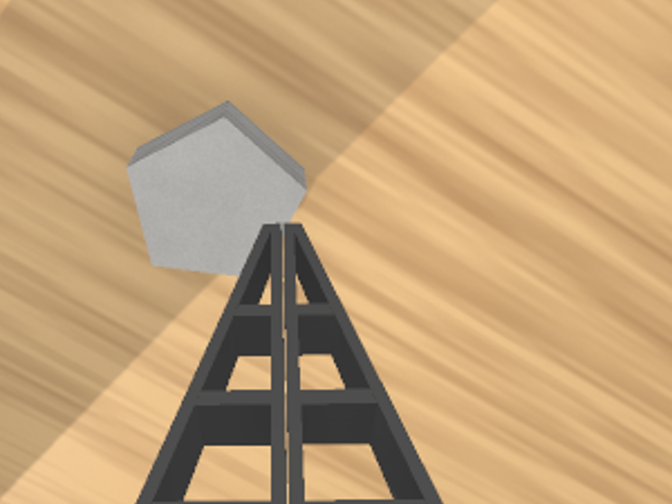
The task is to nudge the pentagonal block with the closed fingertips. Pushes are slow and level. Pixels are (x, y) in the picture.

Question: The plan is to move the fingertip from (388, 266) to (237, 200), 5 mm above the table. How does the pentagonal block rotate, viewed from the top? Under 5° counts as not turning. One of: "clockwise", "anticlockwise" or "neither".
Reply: neither
